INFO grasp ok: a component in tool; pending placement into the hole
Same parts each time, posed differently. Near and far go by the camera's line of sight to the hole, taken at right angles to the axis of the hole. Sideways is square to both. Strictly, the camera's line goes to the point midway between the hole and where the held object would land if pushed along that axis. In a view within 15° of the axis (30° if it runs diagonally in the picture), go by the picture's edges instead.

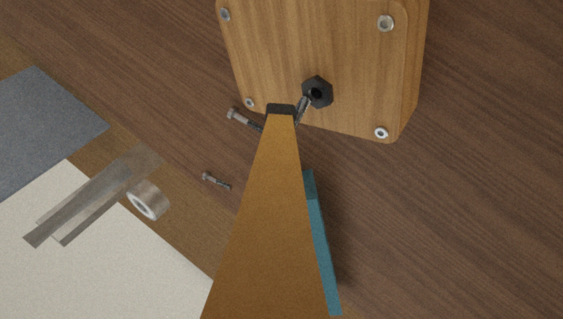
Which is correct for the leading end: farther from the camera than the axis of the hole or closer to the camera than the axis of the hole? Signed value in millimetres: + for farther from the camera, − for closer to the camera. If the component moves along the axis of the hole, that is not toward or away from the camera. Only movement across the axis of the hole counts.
5.0
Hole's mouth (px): (315, 94)

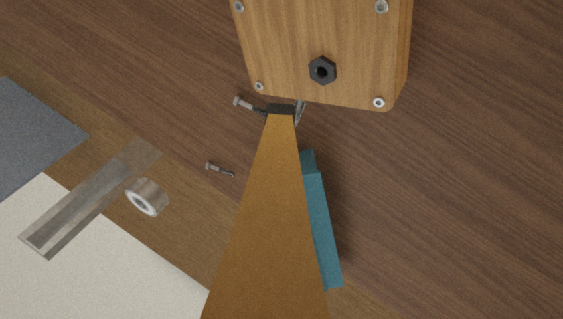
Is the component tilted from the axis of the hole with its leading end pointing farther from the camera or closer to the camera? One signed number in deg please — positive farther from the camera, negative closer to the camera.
6
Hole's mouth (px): (321, 72)

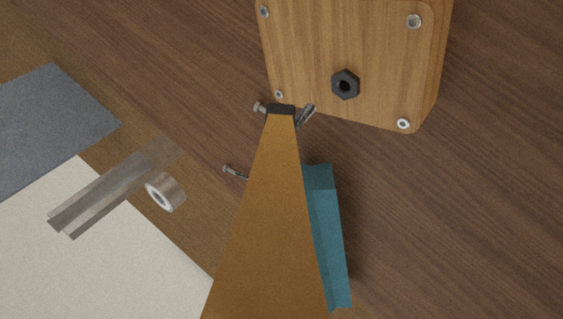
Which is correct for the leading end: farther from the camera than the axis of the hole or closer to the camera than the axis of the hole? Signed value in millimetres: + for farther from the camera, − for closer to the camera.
2.7
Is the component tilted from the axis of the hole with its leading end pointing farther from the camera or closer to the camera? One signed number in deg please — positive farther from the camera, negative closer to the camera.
0
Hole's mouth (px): (343, 86)

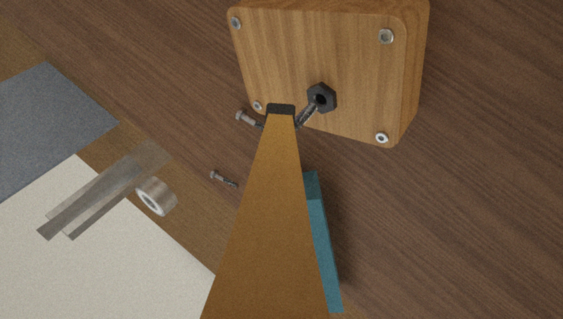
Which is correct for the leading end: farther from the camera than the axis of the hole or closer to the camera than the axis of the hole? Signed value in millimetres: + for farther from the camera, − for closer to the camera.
-0.2
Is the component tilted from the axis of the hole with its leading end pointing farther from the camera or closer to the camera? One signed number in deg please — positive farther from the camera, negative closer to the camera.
-1
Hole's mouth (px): (319, 100)

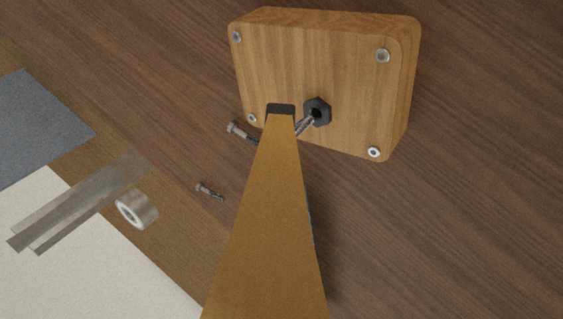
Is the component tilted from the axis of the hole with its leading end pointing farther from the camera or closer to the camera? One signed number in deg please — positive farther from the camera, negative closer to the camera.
8
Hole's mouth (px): (315, 114)
